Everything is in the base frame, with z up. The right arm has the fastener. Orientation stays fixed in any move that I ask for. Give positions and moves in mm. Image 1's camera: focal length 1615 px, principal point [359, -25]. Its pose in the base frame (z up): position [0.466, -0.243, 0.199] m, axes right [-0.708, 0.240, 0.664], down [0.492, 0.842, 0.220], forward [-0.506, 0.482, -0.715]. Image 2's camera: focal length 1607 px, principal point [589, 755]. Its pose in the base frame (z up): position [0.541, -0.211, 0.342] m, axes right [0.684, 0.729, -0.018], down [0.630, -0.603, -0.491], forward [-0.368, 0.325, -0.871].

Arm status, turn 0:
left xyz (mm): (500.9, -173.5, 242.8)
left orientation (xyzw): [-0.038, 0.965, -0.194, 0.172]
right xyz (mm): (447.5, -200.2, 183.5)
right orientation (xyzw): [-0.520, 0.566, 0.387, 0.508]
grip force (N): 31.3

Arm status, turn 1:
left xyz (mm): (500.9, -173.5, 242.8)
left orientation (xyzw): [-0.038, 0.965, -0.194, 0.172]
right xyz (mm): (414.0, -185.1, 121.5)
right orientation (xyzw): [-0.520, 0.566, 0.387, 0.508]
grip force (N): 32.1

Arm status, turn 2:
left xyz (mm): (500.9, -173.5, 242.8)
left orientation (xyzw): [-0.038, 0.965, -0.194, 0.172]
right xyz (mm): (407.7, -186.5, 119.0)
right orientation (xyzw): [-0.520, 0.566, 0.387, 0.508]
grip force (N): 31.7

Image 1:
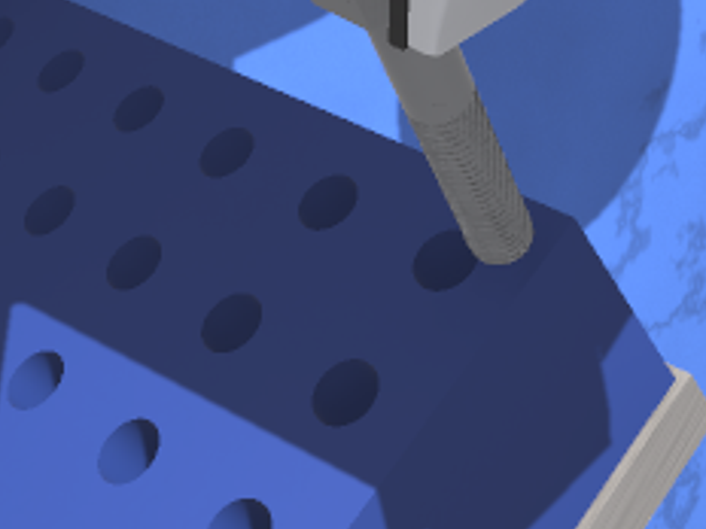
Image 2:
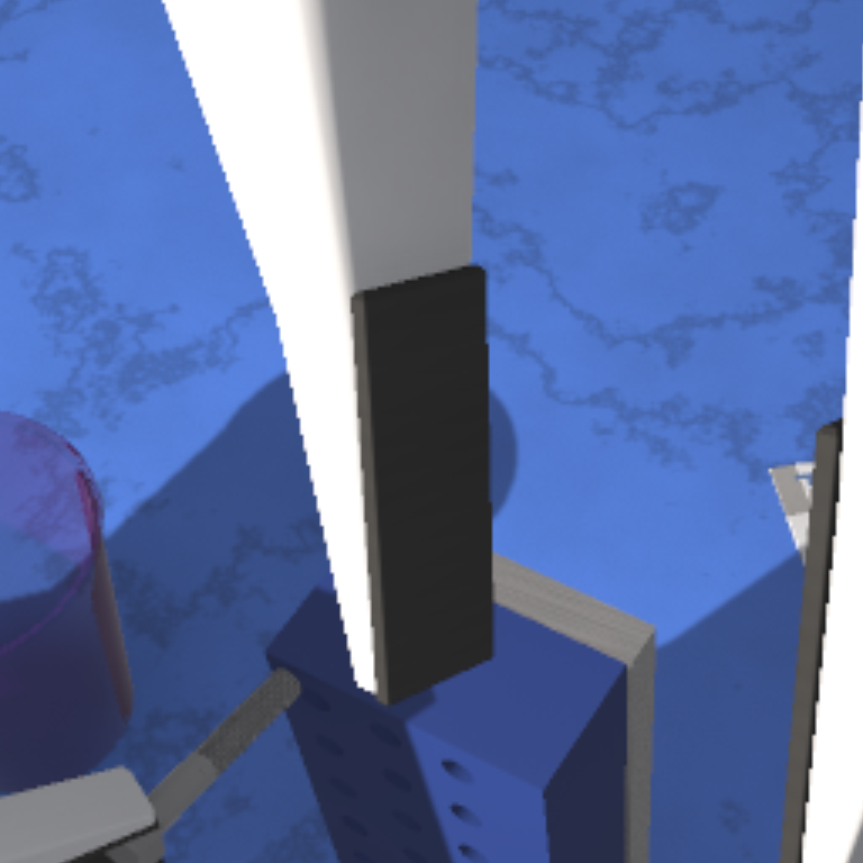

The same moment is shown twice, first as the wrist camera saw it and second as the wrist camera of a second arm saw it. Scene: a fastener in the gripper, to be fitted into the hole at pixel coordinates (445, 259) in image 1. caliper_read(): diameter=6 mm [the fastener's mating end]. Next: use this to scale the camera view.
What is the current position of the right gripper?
(407.7, -186.5, 119.0)
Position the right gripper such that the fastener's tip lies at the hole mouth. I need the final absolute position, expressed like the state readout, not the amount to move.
(411.0, -184.3, 114.7)
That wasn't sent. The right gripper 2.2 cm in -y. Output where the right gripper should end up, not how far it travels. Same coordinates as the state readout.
(407.7, -208.5, 119.0)
